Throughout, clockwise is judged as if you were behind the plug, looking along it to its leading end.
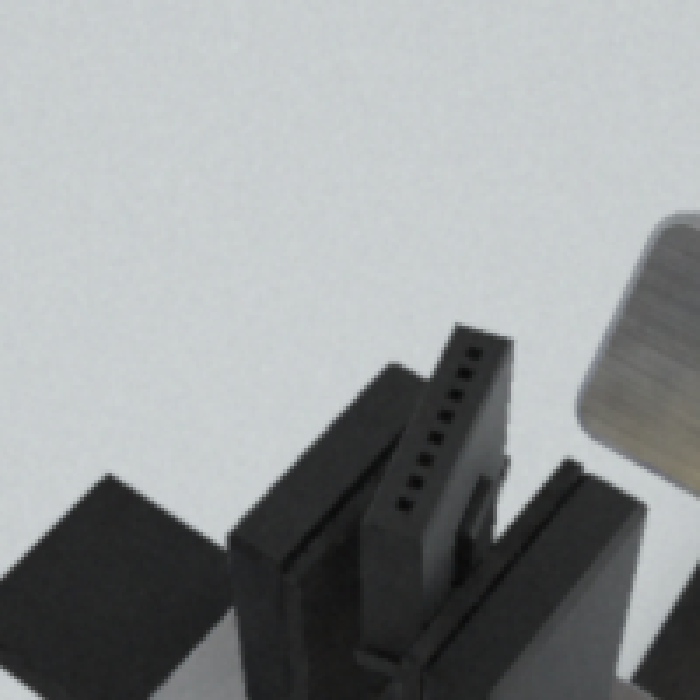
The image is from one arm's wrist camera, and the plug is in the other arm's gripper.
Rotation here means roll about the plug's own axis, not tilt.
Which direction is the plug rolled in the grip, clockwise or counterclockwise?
clockwise

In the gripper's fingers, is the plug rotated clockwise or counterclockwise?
clockwise
